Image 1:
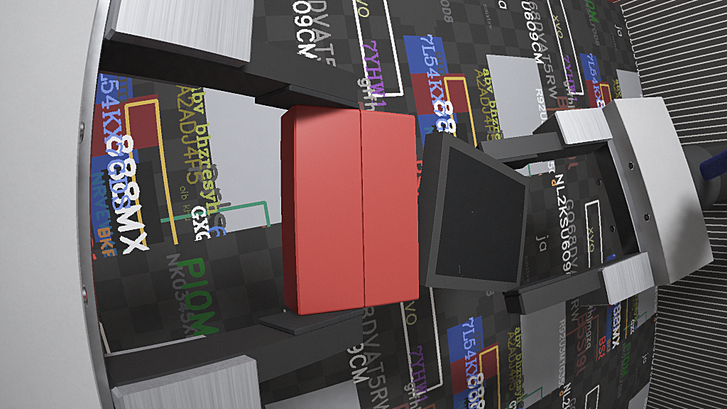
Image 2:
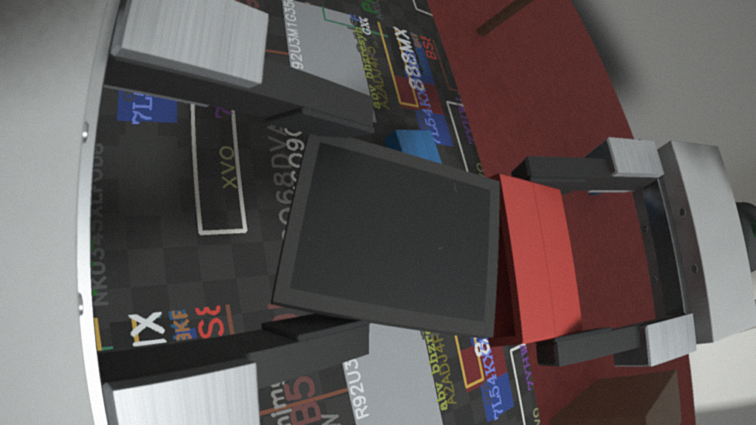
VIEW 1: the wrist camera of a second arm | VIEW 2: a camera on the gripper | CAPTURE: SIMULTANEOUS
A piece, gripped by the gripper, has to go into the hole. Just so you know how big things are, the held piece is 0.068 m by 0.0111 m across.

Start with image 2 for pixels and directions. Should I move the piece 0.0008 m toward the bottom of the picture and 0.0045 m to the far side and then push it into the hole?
Not yet. Swing the piece's tail end 8.5° toward the bottom of the picture and 16.1° to the near side, pivoting on its leading end. Then make that move, and guide it straight in.

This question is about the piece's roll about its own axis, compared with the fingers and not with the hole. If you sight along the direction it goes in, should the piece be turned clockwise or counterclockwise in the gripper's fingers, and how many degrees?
Clockwise, 16.9 degrees

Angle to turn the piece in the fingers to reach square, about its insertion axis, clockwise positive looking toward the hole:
+16.9°
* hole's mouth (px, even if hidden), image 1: (404, 207)
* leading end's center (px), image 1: (426, 206)
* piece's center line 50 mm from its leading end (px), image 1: (486, 225)
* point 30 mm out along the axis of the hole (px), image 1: (457, 206)
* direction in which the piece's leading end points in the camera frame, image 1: [-0.75, -0.20, -0.63]
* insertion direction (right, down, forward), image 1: [-0.89, 0.01, -0.45]
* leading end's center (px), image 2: (490, 258)
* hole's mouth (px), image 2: (495, 260)
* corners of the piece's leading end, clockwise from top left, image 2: (486, 190), (499, 181), (493, 337), (478, 338)
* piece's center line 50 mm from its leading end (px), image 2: (380, 233)
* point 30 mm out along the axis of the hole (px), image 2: (446, 257)
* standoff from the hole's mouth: 0.0083 m
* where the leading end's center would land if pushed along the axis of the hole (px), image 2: (503, 258)
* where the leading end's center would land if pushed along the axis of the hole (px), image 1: (410, 206)

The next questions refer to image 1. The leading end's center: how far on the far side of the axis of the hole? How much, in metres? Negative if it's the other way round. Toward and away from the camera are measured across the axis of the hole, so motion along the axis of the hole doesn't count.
-0.0045

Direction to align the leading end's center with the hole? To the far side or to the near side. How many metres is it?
far side, 0.0045 m
